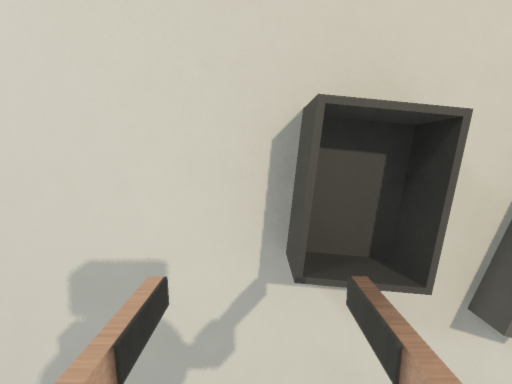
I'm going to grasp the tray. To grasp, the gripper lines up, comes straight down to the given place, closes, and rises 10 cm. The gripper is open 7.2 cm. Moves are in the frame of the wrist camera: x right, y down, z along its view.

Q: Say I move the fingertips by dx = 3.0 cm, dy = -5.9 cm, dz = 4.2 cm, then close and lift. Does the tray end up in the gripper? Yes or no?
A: Yes

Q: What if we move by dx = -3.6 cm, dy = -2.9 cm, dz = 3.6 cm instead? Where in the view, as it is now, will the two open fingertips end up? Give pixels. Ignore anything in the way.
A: (126, 212) and (256, 211)

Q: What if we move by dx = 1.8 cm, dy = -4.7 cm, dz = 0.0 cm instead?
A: (212, 173) and (390, 173)

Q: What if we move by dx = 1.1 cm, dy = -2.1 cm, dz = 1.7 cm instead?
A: (203, 231) and (355, 231)

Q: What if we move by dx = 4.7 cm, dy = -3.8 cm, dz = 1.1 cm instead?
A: (282, 195) and (443, 195)

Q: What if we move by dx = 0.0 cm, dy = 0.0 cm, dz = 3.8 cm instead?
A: (193, 263) and (321, 262)

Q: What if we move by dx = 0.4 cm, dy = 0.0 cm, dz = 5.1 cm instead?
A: (204, 256) and (321, 256)

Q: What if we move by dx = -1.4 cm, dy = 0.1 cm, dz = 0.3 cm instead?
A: (137, 290) and (309, 290)
